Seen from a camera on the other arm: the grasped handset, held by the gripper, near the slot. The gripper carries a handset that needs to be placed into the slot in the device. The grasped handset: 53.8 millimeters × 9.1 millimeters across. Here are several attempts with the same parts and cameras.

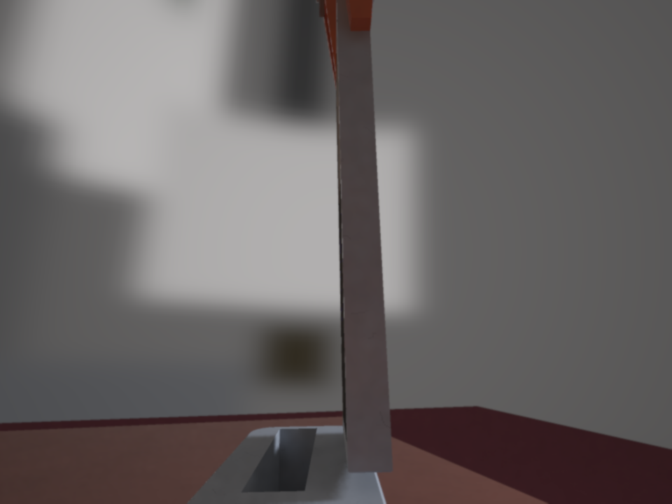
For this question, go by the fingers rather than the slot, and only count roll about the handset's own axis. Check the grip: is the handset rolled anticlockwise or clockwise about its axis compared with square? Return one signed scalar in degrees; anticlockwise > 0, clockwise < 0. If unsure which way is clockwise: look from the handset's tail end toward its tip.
0
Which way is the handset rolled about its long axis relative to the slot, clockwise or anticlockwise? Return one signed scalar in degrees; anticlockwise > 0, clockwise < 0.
0

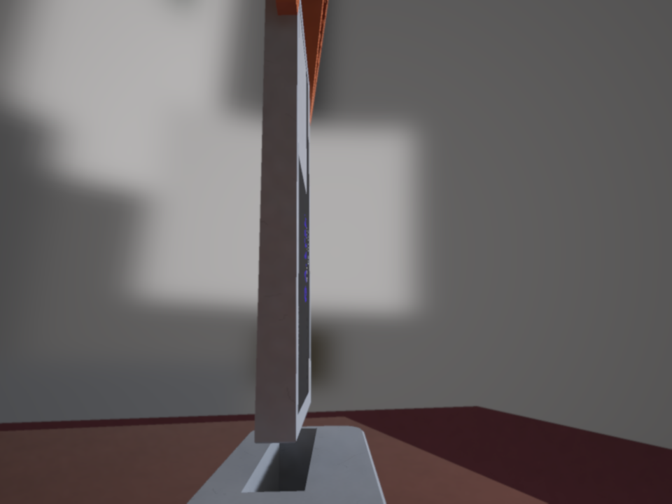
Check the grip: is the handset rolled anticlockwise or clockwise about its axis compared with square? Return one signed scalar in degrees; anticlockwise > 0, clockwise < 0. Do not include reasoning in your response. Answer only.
0
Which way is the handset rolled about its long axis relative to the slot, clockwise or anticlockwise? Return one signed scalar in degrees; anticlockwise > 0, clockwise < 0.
0

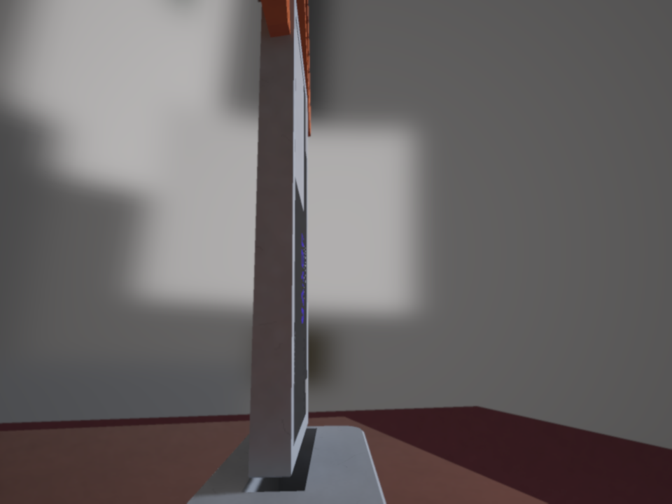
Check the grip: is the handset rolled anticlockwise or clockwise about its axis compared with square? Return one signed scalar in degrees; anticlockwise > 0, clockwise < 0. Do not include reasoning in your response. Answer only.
2
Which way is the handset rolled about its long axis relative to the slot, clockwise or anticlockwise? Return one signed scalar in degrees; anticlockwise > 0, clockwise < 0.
0

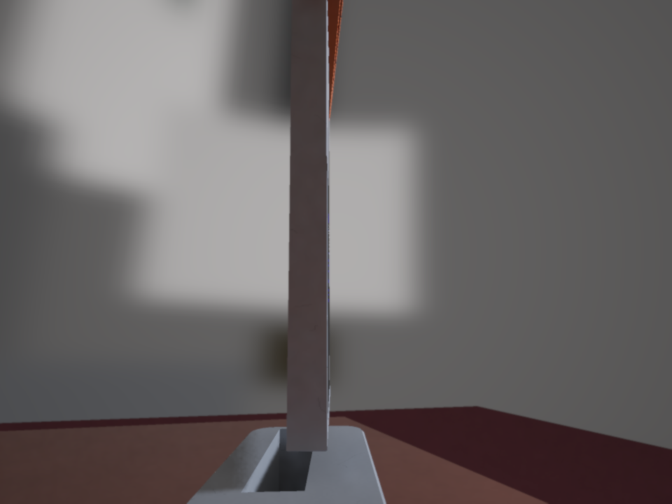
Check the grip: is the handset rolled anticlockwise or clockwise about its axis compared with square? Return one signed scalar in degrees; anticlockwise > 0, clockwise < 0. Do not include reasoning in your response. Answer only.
0
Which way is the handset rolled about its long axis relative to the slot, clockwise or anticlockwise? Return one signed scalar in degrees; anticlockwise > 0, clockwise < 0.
0

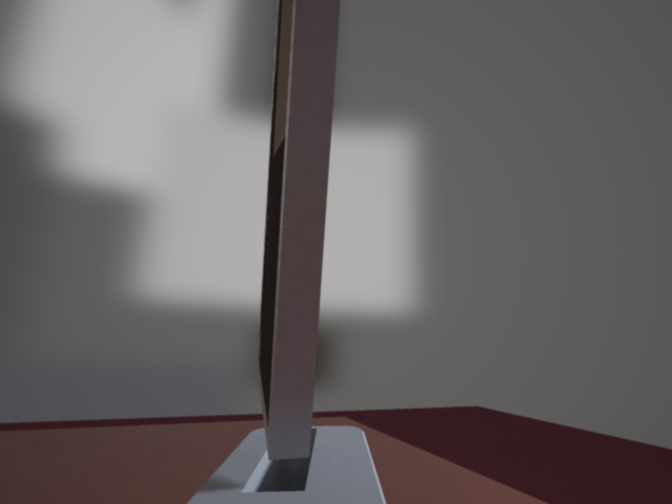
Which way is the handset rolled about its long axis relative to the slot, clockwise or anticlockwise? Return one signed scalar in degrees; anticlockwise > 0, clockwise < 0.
14
